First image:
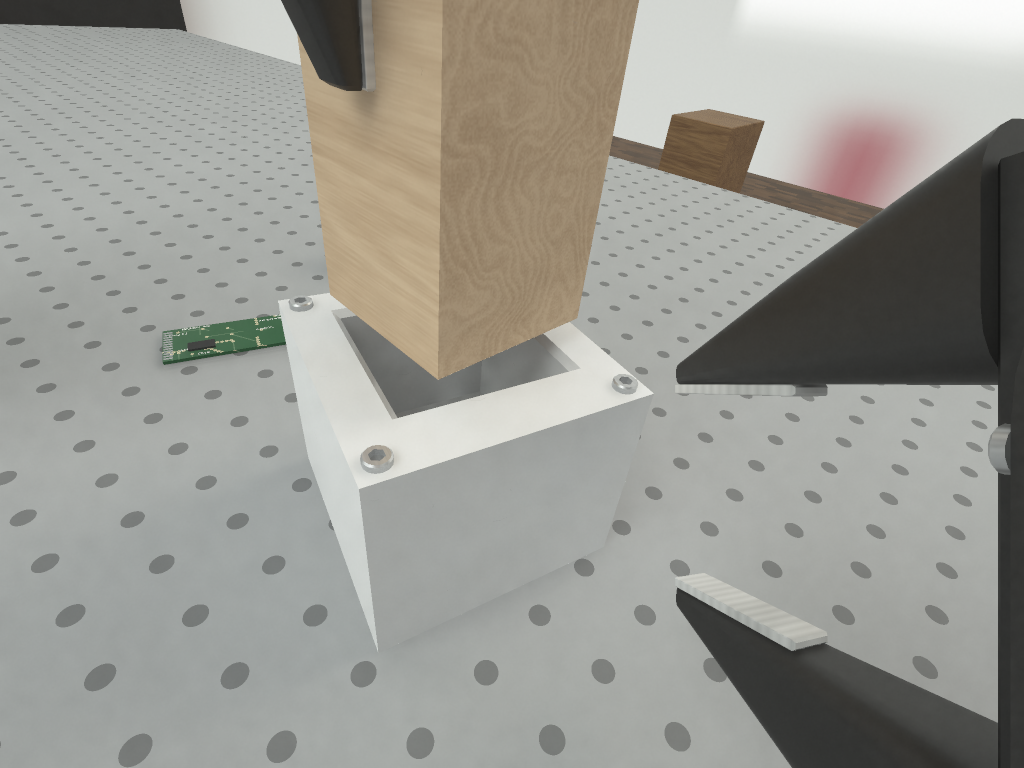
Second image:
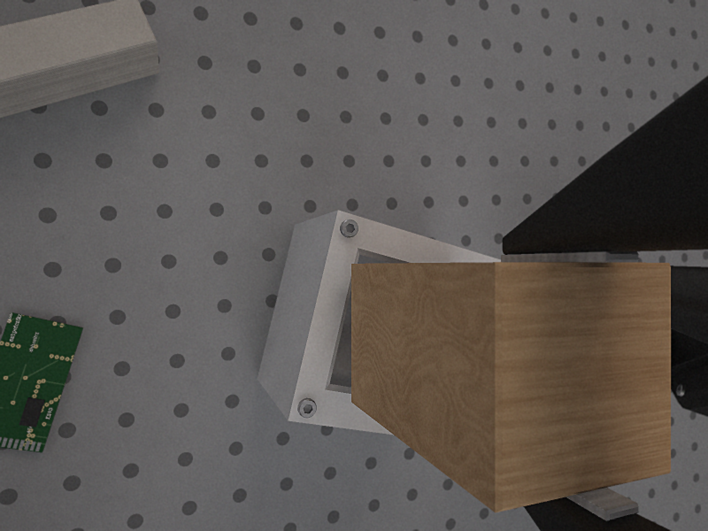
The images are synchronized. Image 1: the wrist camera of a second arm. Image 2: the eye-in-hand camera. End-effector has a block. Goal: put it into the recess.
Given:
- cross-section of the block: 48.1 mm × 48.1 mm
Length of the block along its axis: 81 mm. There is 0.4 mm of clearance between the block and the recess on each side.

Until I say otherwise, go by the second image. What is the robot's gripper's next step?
Roll the block 14 degrees clockwise, as seen from its back end. Move the block 1.6 mm toward the bottom of the picture and 1.7 mm to the far side. Then guide it straight in.
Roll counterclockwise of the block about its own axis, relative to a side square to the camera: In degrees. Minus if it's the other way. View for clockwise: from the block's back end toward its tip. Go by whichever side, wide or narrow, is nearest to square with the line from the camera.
16
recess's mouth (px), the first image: [450, 338]
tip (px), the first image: [454, 309]
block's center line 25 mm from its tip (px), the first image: [457, 220]
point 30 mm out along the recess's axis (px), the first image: [453, 235]
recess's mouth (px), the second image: [404, 331]
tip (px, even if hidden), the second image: [411, 329]
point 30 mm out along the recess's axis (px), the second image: [446, 343]
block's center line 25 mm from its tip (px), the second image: [448, 339]
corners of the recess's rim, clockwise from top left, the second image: [361, 254], [469, 284], [444, 403], [331, 385]
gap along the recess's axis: 8.0 mm
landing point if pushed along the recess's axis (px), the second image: [401, 326]
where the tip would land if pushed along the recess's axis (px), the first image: [453, 334]
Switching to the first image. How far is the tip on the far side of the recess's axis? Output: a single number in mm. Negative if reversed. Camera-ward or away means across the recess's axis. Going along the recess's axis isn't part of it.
2.2
